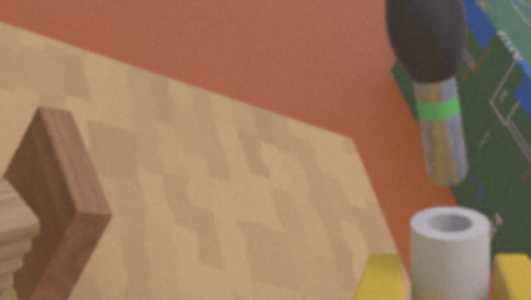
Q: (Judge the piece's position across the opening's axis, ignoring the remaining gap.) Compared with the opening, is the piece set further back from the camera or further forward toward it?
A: Further forward
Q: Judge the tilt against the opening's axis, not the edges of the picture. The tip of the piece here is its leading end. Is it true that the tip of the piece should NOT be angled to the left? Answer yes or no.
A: no
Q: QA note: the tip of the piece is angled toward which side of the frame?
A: Right
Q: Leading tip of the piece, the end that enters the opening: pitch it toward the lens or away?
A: Toward the lens
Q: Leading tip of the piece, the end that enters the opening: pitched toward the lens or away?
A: Away
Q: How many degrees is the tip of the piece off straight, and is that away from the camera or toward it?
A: 3°, away from the camera
